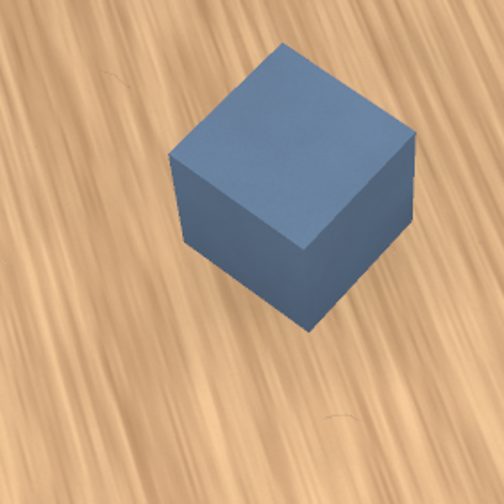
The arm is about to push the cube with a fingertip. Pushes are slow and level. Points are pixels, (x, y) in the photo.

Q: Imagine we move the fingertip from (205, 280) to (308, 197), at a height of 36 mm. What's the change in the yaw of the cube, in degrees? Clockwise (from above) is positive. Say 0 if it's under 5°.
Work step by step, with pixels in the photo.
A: In the photo, it goes mostly right.
The center of mass is at (295, 188). Projected to the push's height, it's at (294, 169).
The push's line passes below the center of mass.
Pushing right, below the center of mass, turns it counterclockwise.
Answer: -15
